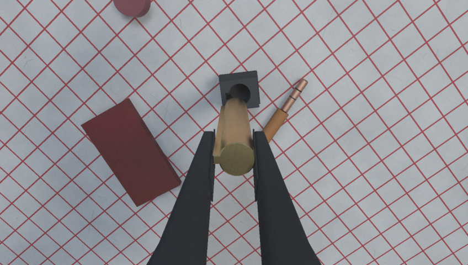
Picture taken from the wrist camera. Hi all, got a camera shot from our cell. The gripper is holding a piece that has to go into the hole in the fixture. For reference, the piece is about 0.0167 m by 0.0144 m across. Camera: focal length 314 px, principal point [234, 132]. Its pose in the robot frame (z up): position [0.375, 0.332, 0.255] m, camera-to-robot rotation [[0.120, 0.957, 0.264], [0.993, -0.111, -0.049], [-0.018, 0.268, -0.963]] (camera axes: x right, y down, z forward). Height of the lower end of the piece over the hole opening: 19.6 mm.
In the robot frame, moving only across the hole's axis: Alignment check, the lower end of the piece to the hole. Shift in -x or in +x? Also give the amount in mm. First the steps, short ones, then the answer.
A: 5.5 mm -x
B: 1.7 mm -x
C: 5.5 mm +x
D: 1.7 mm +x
Move right ≈ 2.5 mm, along [0.12, 0.99, 0.00]
Move down in the image ≈ -5.9 mm, along [0.99, -0.12, 0.00]
x: 2.5 × 0.12 + -5.9 × 0.99 = -5.5 mm
Final answer: A
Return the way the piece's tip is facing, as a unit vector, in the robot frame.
[-0.04, -0.01, -1.00]
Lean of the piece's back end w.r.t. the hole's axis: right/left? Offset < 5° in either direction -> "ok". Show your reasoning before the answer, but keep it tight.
Tip at [235, 108]
50 mm back along its center line: [236, 131]
If it were straight, that would be at [234, 127]
The difference has a component of 1.8 px right
At about 2.01 px/mm, that's 1.8 / 2.01 = 0.9 mm
Its back end leans asin(0.9 / 50) = 1° that way, so its tip points left
Final answer: ok
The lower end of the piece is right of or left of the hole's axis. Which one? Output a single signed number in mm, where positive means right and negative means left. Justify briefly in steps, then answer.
Tip at [235, 108], hole at [239, 94]
Gap along the axis ≈ 19.6 mm
Pushed straight in, it lands at [236, 102]
Its miss has a component of 3.5 px left
Scale that way ≈ 1.41 px/mm
Offset = 3.5 / 1.41 = 2.5 mm
Final answer: -2.5
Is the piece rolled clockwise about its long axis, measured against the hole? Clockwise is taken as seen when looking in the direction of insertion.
yes
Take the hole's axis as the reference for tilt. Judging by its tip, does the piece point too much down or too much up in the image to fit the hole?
up
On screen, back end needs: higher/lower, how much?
Higher, 2°
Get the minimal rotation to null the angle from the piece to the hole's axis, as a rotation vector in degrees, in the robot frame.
[1, -2, 0]
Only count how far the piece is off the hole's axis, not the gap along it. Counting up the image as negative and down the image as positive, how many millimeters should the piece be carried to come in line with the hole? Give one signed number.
-5.9 mm
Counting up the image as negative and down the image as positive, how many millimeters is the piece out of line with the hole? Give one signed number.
+5.9 mm
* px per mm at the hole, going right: 1.4
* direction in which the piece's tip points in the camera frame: [0.00, -0.31, 0.95]
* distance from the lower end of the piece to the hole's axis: 6.4 mm
